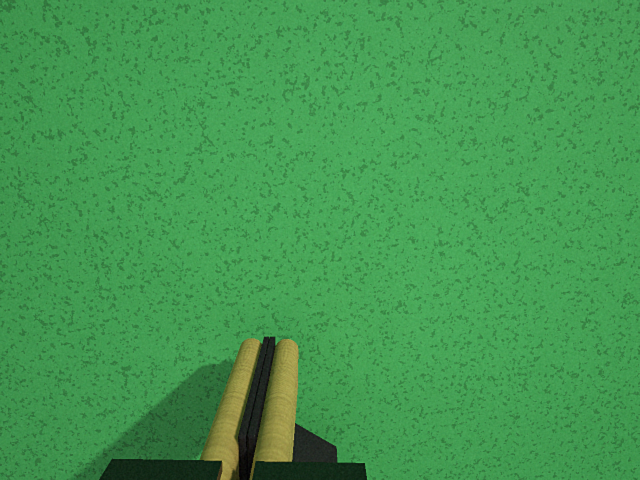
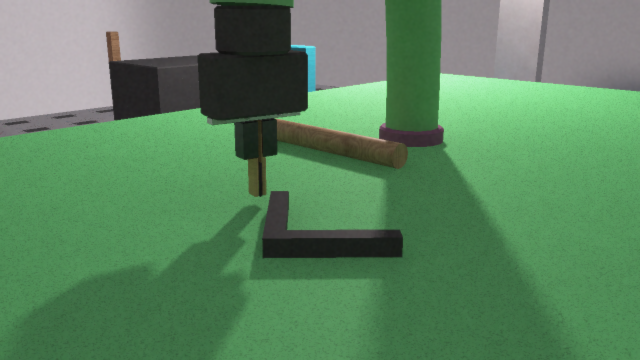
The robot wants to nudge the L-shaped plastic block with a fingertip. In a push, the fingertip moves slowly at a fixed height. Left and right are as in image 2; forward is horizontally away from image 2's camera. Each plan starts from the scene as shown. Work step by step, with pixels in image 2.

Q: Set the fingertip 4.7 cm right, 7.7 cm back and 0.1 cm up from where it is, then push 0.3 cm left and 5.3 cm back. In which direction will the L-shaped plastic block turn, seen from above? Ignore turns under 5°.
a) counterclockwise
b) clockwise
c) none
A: Center of mass: (304, 230)
Path: (305, 222) to (299, 247)
The line of the push goes through the center of mass.
That leaves almost no lever to turn it.
Answer: c

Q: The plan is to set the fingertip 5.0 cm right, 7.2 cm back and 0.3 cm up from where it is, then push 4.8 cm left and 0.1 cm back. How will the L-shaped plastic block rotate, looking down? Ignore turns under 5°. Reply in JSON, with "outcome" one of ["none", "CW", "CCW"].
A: Center of mass: (304, 230)
Path: (308, 218) to (250, 218)
Looking along the push, its line passes 2.1 cm right of the center of mass.
Pushing on the right turns it counterclockwise.
Answer: {"outcome": "CCW"}
